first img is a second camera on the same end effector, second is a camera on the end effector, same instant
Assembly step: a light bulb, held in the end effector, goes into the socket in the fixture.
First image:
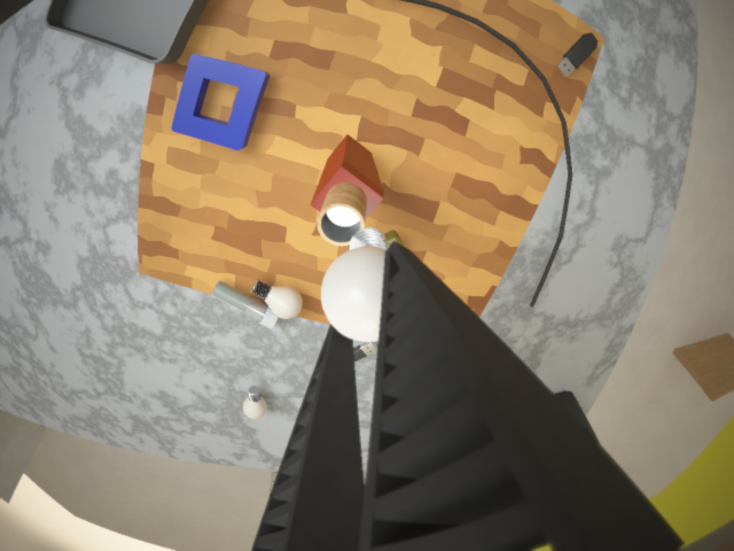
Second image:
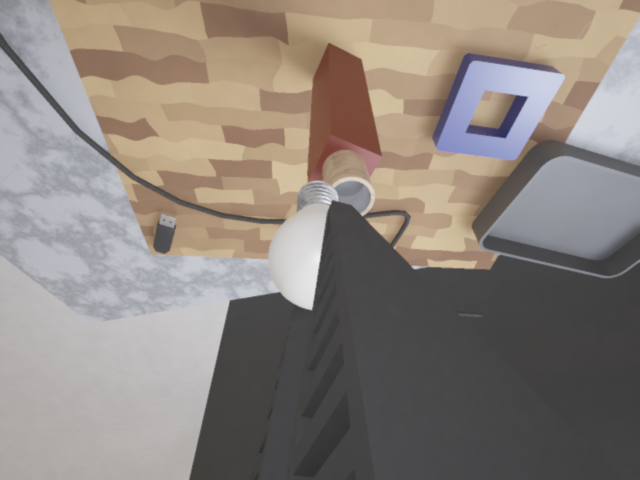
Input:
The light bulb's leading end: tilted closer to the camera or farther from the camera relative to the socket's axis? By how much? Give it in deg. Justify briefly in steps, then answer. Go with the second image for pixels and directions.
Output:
If it were straight, the light bulb would be seen about 31° from end-on
It's seen about 34° from end-on
Its back end leans 34 - 31 = 3° farther from the camera, so its leading end points closer to the camera
=> 3° closer
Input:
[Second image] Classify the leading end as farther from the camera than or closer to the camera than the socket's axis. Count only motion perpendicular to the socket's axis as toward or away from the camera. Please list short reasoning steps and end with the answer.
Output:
The second image: leading end at [317, 196], socket at [350, 199]
The first image: leading end at [369, 243], socket at [340, 225]
Let g be the gap along the axis, d the offset away from the second image's camera, and s the offset to the right in the second image
s ≈ -11.2 mm
In the second image it looks -3.1 mm out along the axis: 0.53 g + 0.84 d + 0.07 s = -3.1
In the first image it looks 4.2 mm out along the axis: 0.47 g - 0.87 d + 0.12 s = 4.2
Solving: g = 3.1 mm, d = -4.7 mm
=> closer
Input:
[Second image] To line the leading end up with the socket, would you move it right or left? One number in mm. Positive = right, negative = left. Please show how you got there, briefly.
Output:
Leading end at [317, 196], socket at [350, 199]
Gap along the axis ≈ 3.0 mm
Pushed straight in, it lands at [317, 192]
Its miss has a component of 31.9 px left
Scale that way ≈ 2.85 px/mm
Offset = 31.9 / 2.85 = 11.2 mm
=> 11.2
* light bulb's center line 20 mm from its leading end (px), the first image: [368, 273]
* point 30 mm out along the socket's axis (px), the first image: [329, 272]
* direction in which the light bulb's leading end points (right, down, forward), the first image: [0.01, -0.55, 0.83]
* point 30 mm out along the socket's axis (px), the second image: [361, 253]
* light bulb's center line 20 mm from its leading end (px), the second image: [318, 234]
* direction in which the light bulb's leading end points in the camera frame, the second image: [-0.02, -0.65, 0.76]
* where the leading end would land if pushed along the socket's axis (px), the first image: [369, 239]
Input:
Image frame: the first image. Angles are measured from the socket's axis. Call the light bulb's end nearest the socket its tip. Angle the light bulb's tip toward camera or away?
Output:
toward
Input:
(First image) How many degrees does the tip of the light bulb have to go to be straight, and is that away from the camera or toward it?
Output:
2°, toward the camera
